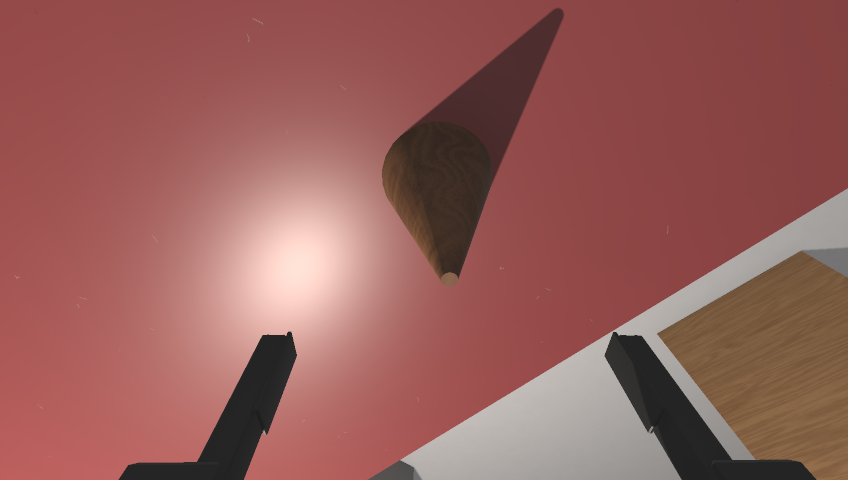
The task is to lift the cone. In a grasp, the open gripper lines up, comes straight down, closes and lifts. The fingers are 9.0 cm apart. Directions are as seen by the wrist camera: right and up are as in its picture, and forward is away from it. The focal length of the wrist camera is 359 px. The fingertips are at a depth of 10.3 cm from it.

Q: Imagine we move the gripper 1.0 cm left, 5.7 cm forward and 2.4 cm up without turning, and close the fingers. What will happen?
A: It's held firmly, and lifts cleanly.

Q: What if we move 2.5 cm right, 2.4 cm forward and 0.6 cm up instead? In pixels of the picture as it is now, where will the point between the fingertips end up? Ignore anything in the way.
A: (517, 307)

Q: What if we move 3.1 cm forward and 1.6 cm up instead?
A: (445, 277)

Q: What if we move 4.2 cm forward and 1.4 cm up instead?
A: (443, 279)

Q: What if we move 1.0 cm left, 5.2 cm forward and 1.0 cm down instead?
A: (420, 333)
